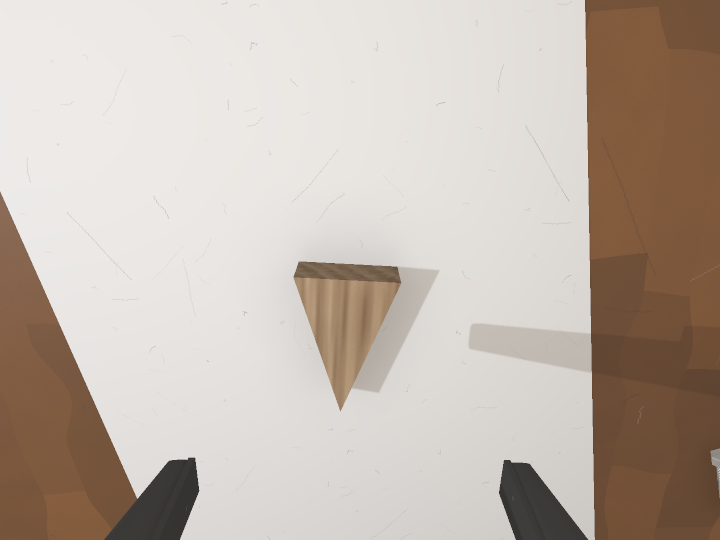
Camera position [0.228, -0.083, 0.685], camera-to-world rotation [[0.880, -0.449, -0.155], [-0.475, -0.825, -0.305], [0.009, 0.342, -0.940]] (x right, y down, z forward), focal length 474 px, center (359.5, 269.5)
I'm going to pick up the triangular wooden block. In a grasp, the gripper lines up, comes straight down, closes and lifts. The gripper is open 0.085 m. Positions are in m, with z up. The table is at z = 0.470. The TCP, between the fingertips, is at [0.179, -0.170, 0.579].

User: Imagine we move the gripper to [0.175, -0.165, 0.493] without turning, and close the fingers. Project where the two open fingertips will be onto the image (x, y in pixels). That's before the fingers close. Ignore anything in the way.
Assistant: [244, 326] and [433, 328]

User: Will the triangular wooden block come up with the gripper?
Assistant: No

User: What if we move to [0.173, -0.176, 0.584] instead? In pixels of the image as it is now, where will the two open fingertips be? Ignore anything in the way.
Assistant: [186, 510] and [494, 512]

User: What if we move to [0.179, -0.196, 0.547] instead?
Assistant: [268, 457] and [503, 459]

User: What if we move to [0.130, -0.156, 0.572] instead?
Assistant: [43, 486] and [326, 488]

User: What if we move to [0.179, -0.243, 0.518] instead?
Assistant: [334, 484] and [523, 485]
